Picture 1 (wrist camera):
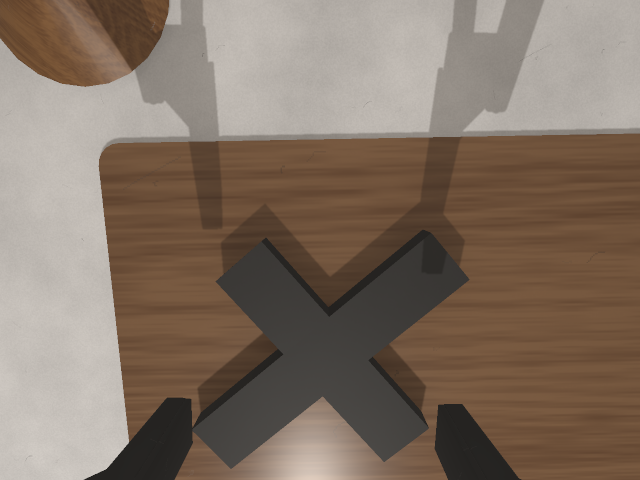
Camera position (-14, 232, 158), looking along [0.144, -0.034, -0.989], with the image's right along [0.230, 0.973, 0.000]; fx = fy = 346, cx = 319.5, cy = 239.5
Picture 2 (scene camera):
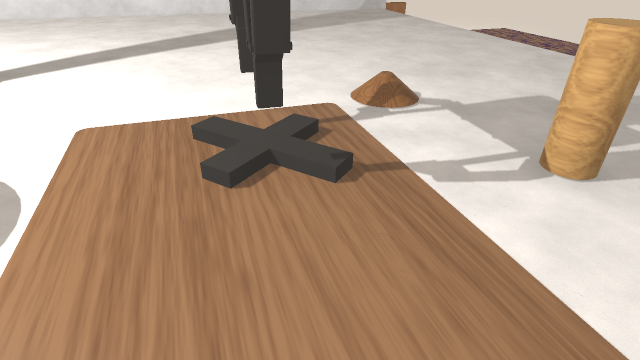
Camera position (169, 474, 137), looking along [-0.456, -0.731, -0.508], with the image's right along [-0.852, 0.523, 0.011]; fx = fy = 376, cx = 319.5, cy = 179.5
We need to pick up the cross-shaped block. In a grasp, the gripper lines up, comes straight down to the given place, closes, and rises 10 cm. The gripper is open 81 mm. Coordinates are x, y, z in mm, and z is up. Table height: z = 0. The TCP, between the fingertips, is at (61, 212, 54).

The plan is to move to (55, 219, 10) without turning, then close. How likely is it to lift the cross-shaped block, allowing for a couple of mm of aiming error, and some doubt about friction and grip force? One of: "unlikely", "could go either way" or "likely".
could go either way
